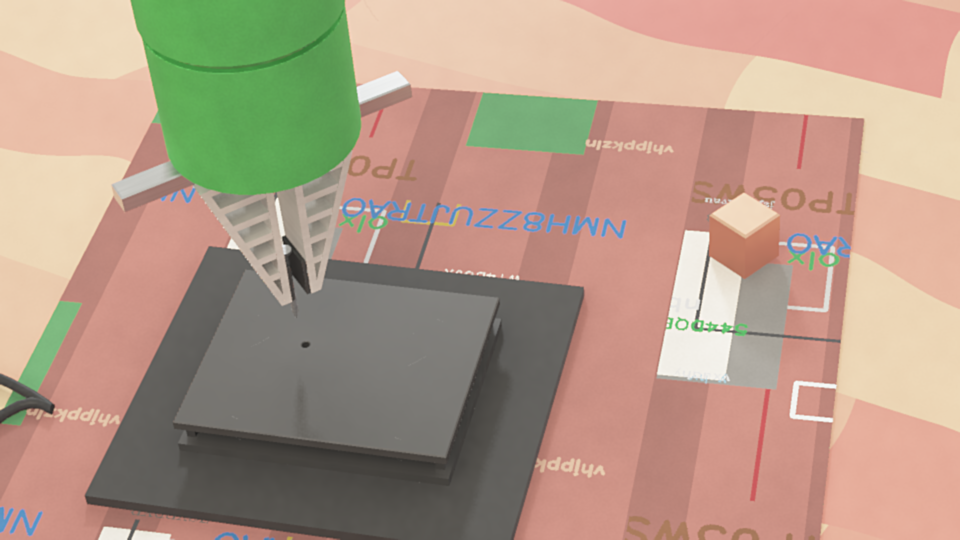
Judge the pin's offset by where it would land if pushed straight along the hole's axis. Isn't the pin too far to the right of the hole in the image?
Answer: No
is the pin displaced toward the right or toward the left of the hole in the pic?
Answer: toward the left
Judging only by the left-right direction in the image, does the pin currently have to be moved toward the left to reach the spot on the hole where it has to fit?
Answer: No
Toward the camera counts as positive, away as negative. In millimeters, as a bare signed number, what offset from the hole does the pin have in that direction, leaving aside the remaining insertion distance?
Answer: -3.7
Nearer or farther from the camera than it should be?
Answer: farther
